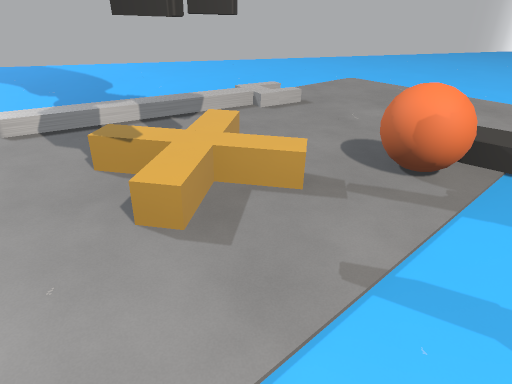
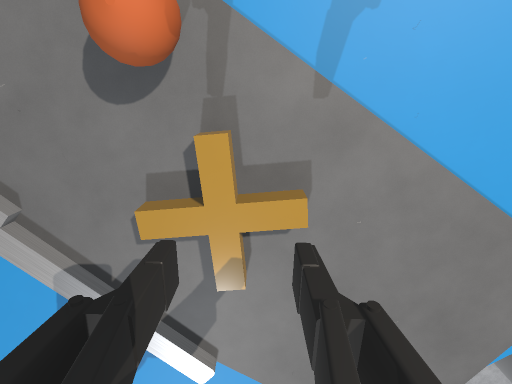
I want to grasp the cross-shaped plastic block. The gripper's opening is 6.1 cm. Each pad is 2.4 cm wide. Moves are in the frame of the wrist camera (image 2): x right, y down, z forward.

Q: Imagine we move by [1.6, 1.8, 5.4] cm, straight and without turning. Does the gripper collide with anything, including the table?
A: No

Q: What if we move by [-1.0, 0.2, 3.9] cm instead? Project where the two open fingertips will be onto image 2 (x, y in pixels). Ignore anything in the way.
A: [179, 250] and [270, 252]

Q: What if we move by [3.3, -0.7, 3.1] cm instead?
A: [243, 239] and [338, 241]

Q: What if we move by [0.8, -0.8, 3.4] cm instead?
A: [205, 237] and [298, 239]

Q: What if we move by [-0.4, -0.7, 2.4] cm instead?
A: [182, 241] and [281, 243]

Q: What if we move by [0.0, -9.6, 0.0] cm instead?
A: [177, 81] and [293, 83]

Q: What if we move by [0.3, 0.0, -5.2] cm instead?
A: [142, 302] and [321, 305]

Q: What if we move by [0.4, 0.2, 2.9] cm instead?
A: [197, 254] and [293, 256]

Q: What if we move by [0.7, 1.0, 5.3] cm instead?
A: [208, 257] and [292, 259]
